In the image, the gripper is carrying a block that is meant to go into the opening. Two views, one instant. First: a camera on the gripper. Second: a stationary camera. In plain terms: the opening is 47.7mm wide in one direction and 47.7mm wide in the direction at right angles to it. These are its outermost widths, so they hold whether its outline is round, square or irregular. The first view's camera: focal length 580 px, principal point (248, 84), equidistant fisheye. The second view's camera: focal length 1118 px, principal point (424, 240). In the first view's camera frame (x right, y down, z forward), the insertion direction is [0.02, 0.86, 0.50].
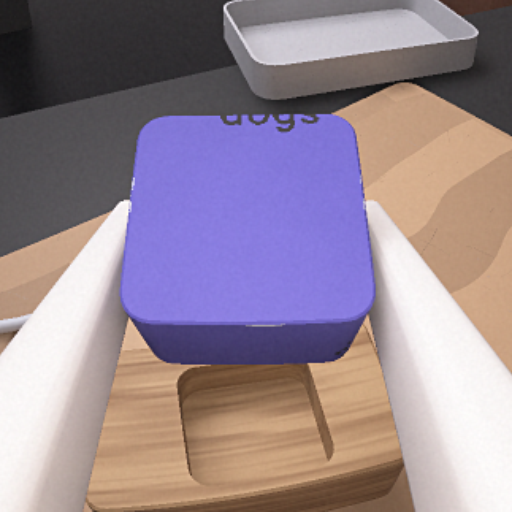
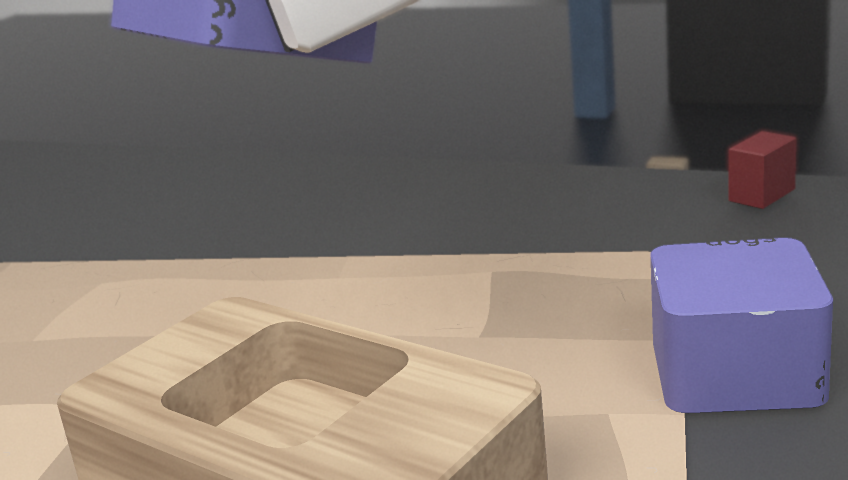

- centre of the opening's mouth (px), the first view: (252, 416)
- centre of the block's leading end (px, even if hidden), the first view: (249, 272)
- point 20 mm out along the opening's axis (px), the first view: (251, 388)
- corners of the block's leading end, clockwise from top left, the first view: (162, 192), (335, 189), (350, 359), (150, 361)
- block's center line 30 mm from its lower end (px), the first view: (247, 211)
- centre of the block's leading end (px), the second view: (241, 45)
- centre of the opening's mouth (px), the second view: (285, 378)
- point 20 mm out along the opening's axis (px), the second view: (272, 306)
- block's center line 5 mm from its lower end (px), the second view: (244, 22)
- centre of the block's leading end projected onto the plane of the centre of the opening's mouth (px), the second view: (299, 369)
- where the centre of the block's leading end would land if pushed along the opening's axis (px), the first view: (254, 428)
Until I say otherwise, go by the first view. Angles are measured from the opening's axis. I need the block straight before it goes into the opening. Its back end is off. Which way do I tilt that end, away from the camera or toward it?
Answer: Away from the camera.
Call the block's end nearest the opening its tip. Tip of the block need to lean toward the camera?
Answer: Yes
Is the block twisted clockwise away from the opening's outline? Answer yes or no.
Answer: Yes
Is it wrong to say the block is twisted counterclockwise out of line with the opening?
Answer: Yes
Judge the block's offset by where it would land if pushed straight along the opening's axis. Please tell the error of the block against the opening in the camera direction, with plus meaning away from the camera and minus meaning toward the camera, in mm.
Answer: -4.7 mm
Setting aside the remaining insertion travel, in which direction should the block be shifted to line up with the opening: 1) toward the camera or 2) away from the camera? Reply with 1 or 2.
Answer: 2
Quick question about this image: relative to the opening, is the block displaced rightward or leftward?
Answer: It's displaced rightward.
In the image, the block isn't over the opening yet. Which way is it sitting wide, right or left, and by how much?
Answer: Right, 0.6 mm
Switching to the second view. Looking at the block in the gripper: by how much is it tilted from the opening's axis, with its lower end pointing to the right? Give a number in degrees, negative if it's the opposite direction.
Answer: -16
